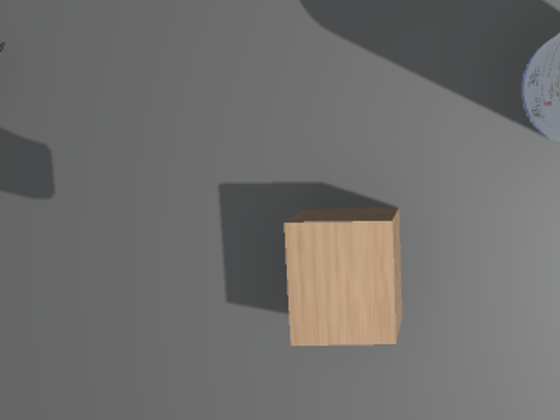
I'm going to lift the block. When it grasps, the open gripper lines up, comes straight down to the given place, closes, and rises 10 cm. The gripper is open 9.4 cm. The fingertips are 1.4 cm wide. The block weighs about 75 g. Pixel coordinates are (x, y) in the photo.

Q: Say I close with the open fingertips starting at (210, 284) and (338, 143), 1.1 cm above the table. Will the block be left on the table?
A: Yes
